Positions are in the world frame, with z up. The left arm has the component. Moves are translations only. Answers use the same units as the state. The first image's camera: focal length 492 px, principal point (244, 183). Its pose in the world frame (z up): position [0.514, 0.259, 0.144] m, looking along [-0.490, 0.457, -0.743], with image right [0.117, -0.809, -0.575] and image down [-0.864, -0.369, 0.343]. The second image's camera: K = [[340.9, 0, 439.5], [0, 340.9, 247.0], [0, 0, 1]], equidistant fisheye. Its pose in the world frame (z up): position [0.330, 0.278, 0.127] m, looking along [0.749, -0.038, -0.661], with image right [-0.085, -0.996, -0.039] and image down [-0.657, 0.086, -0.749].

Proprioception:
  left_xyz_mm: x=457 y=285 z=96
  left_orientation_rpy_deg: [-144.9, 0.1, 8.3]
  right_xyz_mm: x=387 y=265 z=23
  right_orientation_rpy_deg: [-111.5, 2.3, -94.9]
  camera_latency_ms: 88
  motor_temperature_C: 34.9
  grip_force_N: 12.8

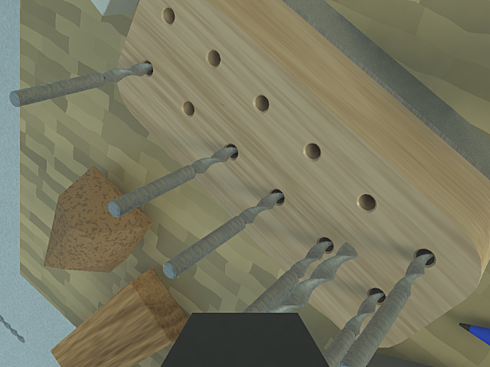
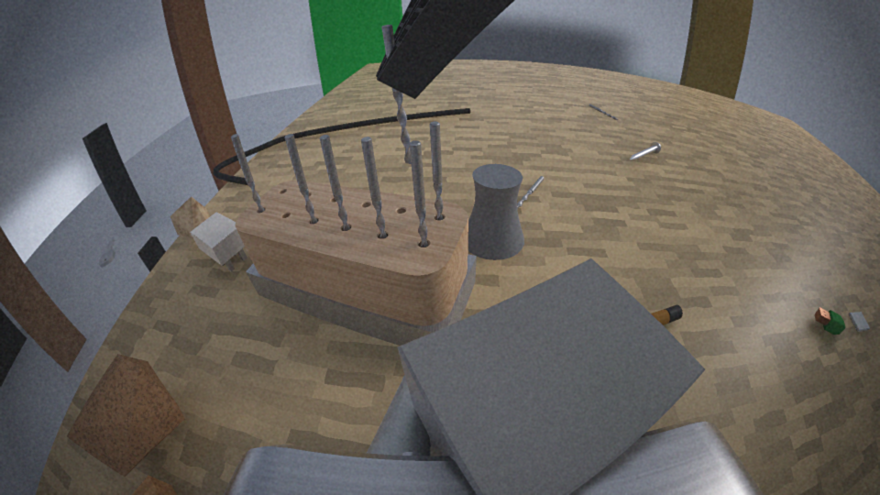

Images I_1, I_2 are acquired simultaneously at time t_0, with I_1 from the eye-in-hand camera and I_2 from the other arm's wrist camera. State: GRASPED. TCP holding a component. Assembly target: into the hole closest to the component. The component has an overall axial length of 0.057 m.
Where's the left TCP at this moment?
x=457 y=285 z=96
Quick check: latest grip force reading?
12.8 N
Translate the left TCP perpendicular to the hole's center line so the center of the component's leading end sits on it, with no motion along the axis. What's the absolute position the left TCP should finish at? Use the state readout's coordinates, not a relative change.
x=455 y=291 z=96
